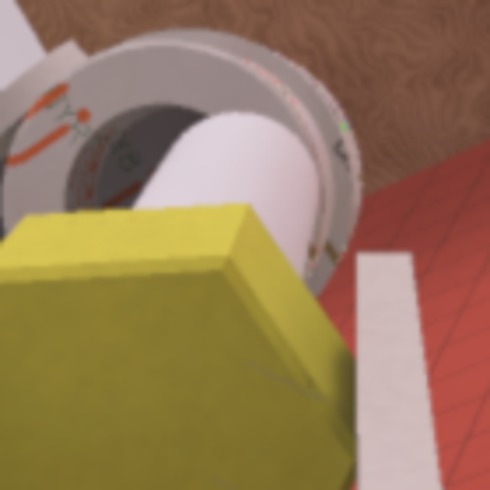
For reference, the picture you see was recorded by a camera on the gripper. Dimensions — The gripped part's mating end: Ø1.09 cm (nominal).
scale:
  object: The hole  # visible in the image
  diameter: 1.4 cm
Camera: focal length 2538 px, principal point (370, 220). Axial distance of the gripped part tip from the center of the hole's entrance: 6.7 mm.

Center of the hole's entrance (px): (162, 202)
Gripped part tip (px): (239, 191)
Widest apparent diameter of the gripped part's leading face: 160 px
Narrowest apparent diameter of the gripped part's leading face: 156 px
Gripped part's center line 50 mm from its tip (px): (170, 354)
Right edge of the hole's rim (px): (260, 202)
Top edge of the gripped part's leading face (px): (238, 112)
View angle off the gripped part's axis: 10 degrees
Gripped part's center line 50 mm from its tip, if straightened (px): (168, 220)
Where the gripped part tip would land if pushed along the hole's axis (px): (246, 189)

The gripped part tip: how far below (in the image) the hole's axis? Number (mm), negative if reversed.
-0.9

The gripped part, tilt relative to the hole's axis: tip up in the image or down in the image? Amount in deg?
Up, 8 degrees
